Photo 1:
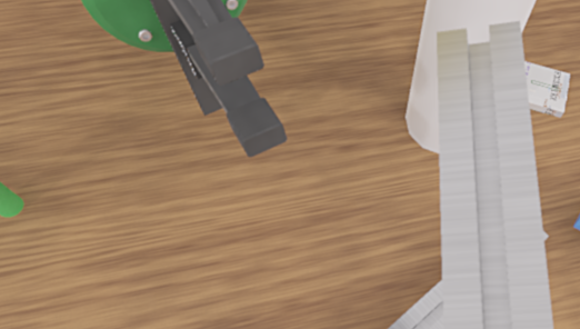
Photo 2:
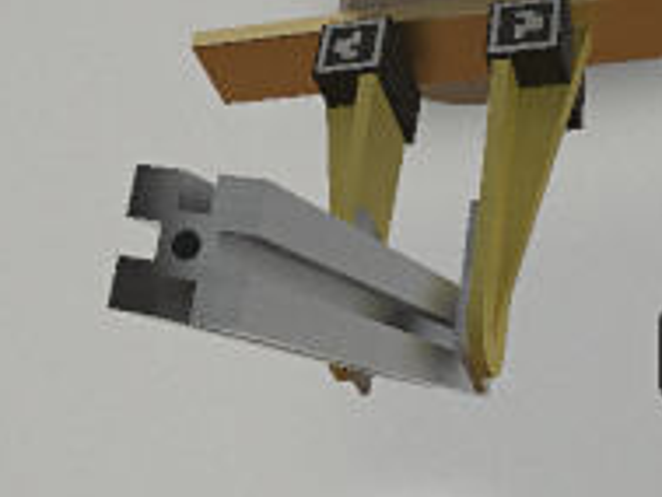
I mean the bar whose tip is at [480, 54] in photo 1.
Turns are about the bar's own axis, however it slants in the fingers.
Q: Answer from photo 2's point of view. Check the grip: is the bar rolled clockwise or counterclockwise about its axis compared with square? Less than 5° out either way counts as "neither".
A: Clockwise

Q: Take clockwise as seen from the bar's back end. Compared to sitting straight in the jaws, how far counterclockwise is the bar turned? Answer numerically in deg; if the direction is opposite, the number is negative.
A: +11
